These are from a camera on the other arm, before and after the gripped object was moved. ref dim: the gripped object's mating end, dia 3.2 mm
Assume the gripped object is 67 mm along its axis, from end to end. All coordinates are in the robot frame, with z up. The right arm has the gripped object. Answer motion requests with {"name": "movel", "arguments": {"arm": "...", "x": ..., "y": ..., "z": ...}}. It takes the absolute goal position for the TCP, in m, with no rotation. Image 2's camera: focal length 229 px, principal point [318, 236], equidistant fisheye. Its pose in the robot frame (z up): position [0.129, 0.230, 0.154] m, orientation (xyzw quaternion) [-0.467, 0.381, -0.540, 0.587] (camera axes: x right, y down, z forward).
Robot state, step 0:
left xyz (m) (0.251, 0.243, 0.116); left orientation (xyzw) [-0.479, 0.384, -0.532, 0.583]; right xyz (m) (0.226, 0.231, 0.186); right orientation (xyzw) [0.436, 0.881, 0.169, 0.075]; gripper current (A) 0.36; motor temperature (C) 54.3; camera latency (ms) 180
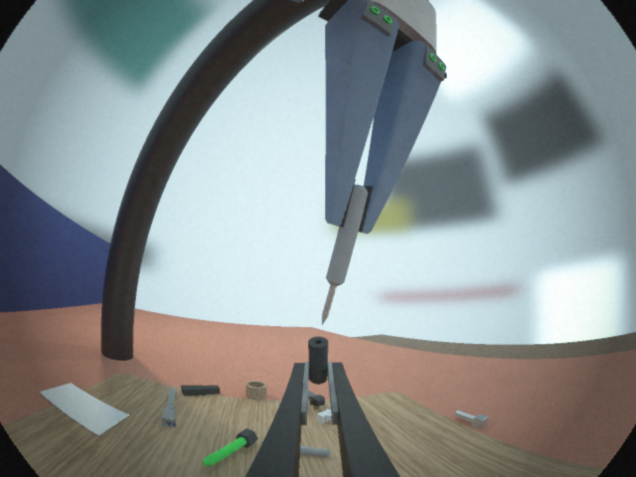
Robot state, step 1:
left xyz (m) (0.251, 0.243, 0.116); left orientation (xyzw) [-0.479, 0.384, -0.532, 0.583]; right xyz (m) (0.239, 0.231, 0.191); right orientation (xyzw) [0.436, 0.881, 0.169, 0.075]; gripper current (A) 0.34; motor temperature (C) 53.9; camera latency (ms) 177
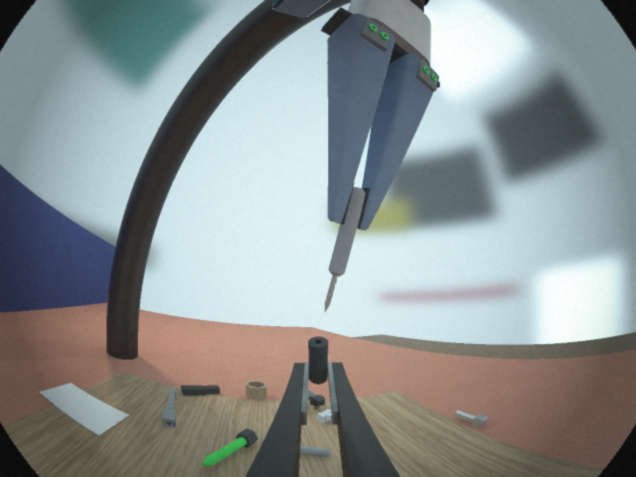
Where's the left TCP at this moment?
(0.251, 0.243, 0.116)

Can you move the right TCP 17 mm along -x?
{"name": "movel", "arguments": {"arm": "right", "x": 0.222, "y": 0.231, "z": 0.191}}

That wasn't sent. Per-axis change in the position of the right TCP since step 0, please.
(0.013, 0.000, 0.005)
